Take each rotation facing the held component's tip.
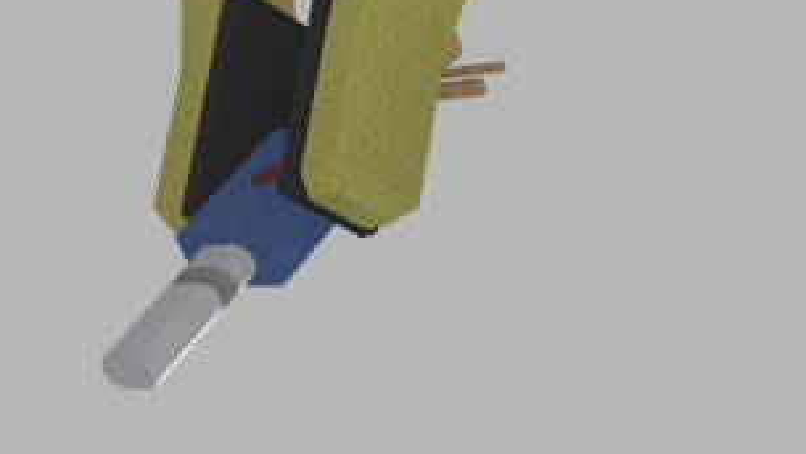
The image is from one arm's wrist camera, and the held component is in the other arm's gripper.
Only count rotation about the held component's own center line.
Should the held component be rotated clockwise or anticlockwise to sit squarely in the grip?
anticlockwise
